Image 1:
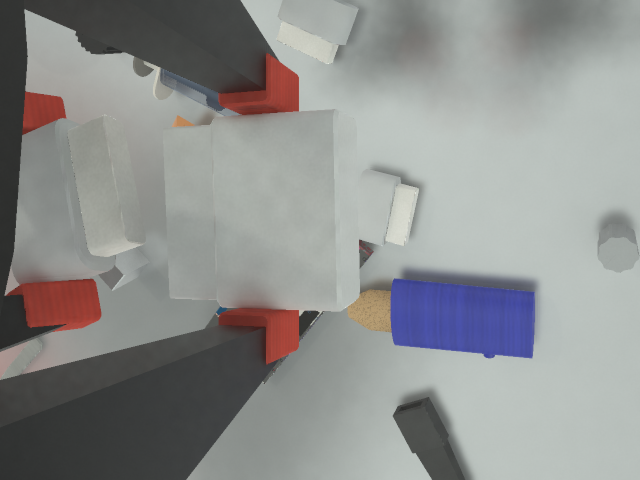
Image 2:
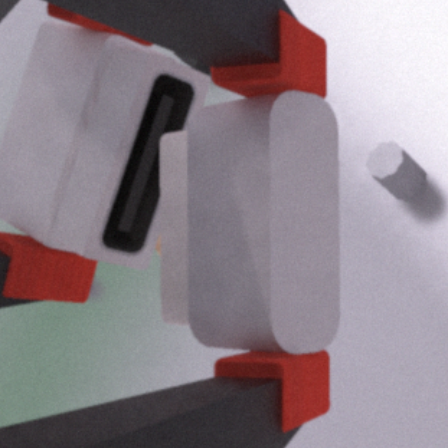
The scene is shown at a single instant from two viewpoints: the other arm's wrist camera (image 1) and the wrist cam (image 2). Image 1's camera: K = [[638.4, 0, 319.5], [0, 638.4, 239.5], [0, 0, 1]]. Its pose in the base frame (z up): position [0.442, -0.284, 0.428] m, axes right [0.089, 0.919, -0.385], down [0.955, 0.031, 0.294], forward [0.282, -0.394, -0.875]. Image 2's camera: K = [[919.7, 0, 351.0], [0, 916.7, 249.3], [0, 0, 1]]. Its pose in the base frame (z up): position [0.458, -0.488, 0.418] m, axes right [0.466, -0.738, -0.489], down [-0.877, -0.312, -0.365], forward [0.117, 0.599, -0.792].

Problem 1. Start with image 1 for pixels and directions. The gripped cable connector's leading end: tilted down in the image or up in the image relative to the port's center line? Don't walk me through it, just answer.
up
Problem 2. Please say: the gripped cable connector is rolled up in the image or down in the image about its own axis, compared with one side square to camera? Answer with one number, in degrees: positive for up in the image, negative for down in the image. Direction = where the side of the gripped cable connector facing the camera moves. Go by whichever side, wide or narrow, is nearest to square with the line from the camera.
24
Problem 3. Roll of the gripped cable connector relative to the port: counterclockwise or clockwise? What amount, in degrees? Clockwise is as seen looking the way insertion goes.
counterclockwise, 11°
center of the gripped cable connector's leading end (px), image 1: (125, 178)
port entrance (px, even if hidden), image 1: (182, 212)
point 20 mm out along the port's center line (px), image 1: (103, 214)
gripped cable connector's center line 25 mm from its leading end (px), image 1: (37, 213)
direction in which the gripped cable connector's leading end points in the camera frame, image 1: [0.91, -0.29, -0.30]
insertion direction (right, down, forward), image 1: [0.95, 0.00, -0.30]
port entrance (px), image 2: (148, 165)
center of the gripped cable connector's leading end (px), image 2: (179, 229)
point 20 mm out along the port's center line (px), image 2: (217, 192)
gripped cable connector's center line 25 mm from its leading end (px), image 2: (289, 223)
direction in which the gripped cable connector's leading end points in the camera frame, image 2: [-0.74, 0.02, 0.67]
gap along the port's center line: 13.8 mm
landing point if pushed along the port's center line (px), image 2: (134, 208)
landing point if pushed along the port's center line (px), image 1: (180, 177)
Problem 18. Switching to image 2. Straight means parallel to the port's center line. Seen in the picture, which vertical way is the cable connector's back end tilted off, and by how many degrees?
Up, 17°
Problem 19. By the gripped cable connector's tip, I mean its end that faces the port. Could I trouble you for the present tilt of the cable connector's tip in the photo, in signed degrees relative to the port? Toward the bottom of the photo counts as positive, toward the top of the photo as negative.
+17°
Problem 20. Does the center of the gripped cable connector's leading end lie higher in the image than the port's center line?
no
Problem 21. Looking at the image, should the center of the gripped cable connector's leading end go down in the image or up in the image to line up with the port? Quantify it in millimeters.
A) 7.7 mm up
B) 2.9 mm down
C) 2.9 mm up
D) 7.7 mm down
A
